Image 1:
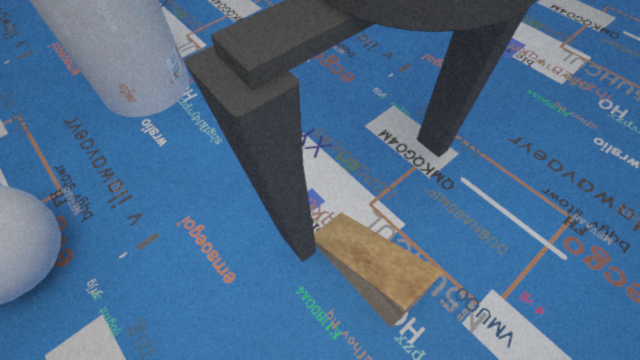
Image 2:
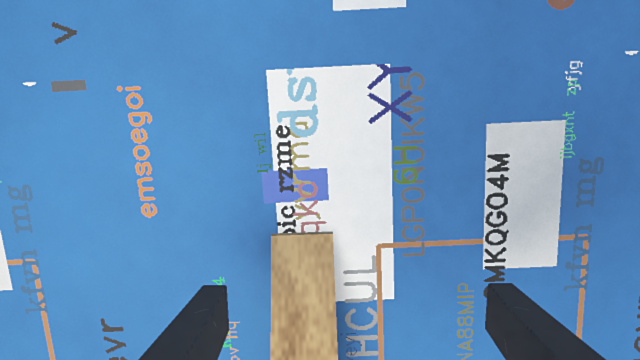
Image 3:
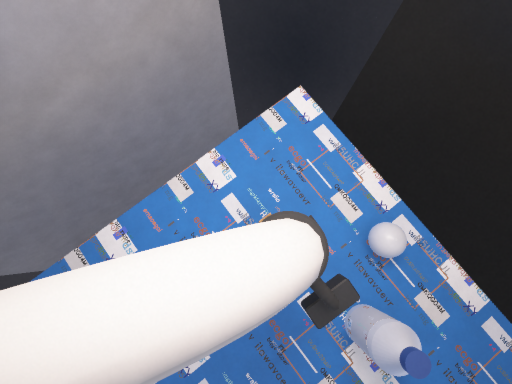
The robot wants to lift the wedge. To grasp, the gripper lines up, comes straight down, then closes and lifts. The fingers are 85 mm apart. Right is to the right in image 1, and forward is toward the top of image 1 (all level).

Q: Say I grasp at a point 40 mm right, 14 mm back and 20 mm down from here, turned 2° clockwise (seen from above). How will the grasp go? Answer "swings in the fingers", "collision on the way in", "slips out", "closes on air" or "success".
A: collision on the way in
